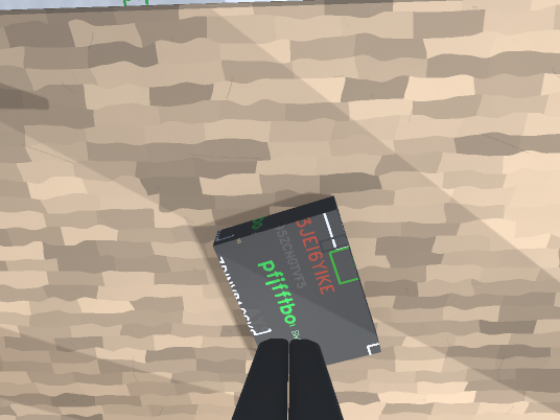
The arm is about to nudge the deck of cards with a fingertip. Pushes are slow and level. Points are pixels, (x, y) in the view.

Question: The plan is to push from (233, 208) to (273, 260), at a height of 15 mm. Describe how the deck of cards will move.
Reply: It slides along with almost no turn.
